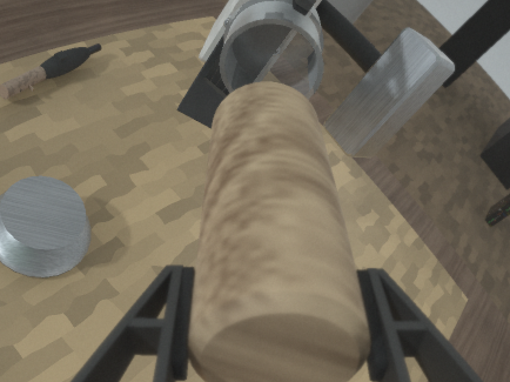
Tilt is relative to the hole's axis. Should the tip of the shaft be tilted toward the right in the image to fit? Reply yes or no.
yes
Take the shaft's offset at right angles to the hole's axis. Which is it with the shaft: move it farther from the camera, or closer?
Move it closer to the camera, 6.8 mm.
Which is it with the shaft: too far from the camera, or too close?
Too far from the camera, 6.8 mm.
